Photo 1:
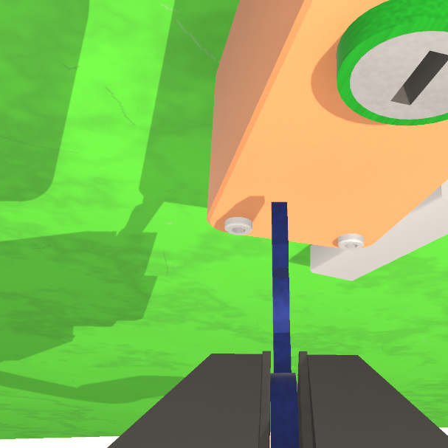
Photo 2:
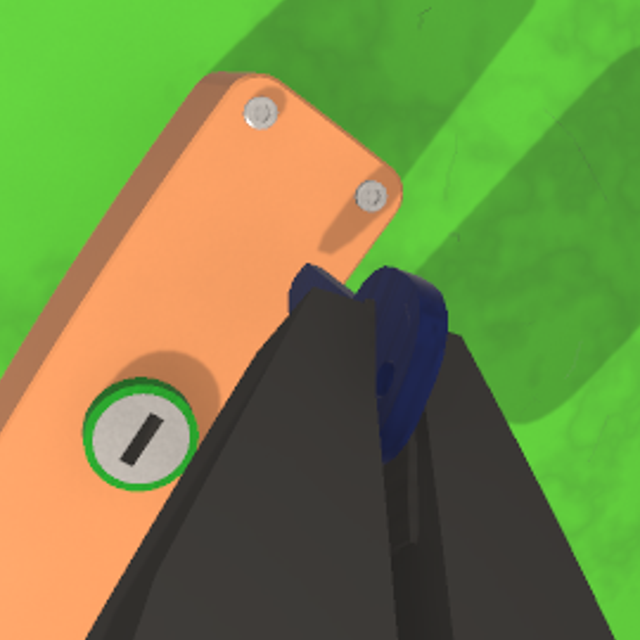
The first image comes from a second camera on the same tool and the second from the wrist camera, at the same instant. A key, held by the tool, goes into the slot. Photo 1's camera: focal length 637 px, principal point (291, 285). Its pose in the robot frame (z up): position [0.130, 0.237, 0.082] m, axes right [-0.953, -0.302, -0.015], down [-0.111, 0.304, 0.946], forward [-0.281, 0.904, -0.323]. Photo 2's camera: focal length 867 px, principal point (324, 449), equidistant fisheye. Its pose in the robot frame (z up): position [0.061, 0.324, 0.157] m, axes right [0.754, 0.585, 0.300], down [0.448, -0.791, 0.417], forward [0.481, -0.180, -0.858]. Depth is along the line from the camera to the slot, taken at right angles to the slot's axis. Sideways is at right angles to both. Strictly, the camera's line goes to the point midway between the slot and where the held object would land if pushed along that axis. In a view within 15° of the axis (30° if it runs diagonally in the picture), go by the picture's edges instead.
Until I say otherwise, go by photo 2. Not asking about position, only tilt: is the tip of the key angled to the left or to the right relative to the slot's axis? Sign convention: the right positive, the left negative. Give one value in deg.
+1

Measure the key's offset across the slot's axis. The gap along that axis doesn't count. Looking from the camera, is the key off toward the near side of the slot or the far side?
Near side

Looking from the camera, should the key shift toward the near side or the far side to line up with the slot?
Far side

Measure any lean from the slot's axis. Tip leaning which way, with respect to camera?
Away from the camera.

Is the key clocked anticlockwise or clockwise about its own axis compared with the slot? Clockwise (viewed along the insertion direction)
anticlockwise

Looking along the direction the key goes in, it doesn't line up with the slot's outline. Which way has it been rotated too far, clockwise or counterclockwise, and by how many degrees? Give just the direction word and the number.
counterclockwise 16
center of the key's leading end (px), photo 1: (279, 205)
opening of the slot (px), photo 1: (419, 79)
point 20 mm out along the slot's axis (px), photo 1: (429, 255)
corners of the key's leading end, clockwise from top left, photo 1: (271, 201), (286, 201), (286, 209), (271, 209)
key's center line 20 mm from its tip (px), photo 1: (281, 338)
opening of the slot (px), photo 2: (141, 439)
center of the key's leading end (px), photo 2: (297, 288)
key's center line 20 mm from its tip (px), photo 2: (337, 325)
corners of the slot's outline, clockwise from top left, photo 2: (150, 412), (164, 419), (132, 467), (118, 459)
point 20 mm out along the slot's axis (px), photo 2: (159, 503)
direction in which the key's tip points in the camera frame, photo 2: [-0.27, -0.40, 0.88]
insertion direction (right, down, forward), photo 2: [-0.30, -0.42, 0.86]
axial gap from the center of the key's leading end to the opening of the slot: 1 mm
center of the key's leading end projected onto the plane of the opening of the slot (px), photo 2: (295, 286)
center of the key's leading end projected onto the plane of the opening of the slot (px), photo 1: (279, 198)
